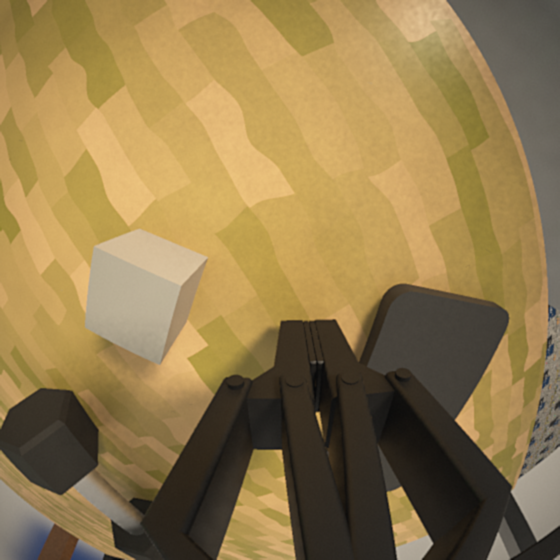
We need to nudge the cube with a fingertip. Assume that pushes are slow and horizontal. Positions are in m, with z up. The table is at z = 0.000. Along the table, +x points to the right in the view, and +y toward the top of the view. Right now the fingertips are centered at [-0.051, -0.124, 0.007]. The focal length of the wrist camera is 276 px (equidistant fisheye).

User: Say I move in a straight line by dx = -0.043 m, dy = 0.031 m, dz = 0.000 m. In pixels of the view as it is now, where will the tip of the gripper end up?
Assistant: [192, 271]

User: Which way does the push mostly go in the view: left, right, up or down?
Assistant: left

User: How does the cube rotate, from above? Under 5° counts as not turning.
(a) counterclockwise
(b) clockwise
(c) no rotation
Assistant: a
